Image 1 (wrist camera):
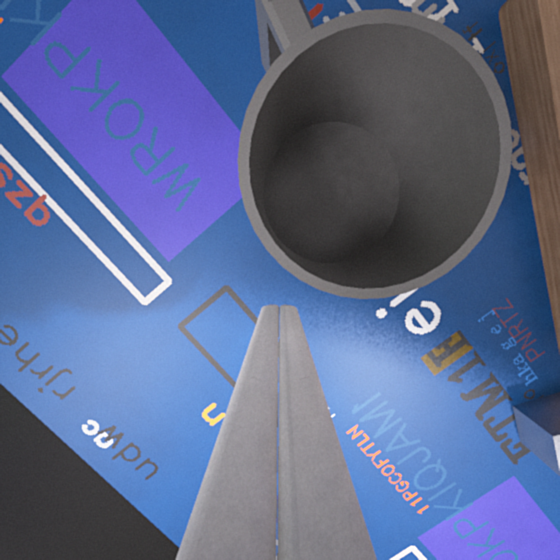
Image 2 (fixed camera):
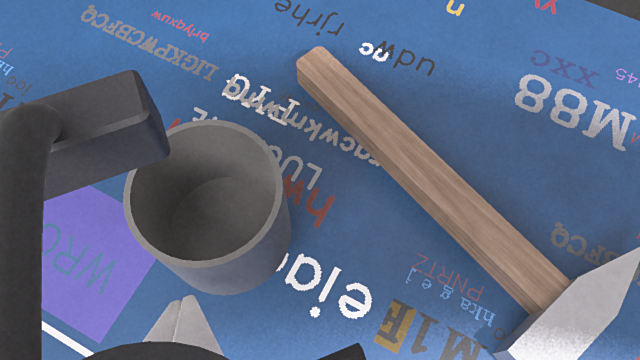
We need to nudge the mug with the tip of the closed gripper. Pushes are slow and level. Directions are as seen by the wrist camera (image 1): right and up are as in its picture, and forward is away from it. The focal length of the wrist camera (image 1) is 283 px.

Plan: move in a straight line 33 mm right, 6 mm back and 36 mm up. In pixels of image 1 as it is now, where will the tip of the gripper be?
(365, 219)

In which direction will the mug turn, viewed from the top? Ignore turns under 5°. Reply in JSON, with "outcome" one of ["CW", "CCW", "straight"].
{"outcome": "CCW"}
